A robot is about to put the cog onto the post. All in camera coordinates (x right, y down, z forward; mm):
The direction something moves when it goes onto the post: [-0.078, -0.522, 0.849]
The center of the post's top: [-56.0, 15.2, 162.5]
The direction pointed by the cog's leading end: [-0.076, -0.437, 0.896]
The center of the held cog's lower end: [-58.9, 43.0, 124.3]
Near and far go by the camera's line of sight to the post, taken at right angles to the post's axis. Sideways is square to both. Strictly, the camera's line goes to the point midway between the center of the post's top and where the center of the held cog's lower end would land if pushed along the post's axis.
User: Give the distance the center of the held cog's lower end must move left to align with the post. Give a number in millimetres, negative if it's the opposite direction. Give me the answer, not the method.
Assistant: -4
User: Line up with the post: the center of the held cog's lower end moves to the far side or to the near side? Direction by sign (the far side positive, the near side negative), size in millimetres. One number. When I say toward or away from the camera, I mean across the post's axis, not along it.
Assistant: -6
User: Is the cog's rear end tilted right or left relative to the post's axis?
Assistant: left
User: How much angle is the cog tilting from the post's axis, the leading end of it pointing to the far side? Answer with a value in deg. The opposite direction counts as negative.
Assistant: 5
